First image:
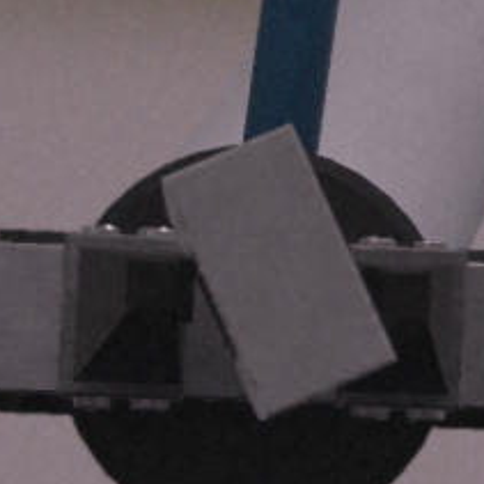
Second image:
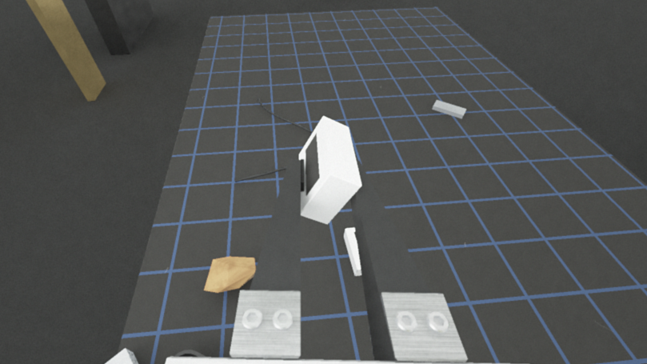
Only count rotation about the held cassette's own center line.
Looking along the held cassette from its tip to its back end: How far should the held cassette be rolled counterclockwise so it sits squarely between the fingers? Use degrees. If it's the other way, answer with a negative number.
-26
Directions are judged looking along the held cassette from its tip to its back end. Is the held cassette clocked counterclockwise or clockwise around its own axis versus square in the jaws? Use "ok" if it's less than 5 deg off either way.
Counterclockwise
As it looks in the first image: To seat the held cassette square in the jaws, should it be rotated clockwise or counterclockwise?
Clockwise
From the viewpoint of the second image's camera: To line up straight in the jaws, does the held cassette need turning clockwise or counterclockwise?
Counterclockwise
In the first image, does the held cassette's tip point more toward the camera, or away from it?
Toward
